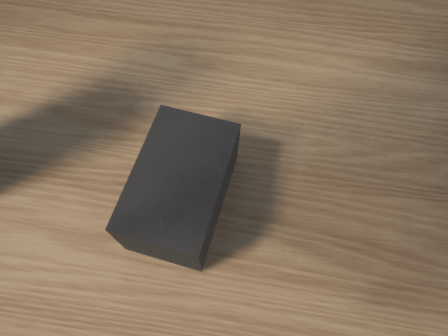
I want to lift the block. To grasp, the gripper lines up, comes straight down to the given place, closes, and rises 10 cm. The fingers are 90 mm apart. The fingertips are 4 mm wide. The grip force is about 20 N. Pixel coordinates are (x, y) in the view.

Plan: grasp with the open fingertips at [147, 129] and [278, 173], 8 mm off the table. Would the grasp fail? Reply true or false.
false
